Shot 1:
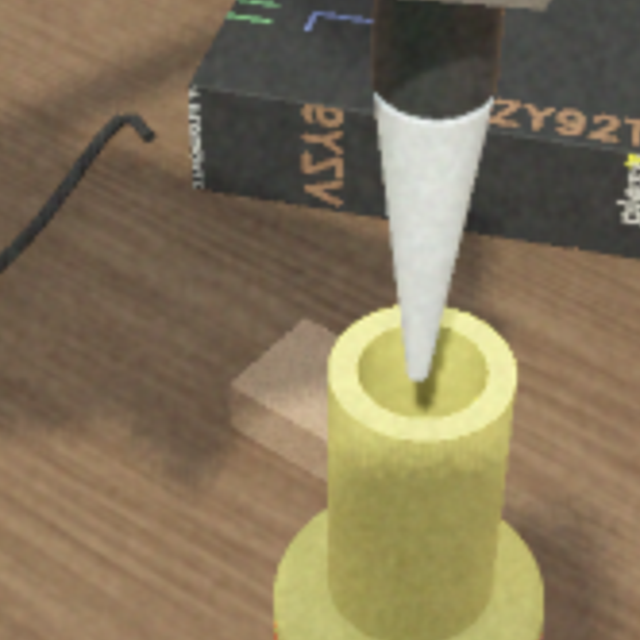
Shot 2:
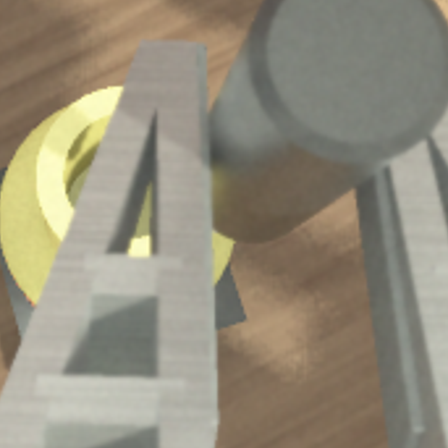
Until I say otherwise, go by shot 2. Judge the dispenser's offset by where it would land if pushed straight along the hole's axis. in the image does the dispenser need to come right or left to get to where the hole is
left
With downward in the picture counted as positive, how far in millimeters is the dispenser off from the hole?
+6.9 mm
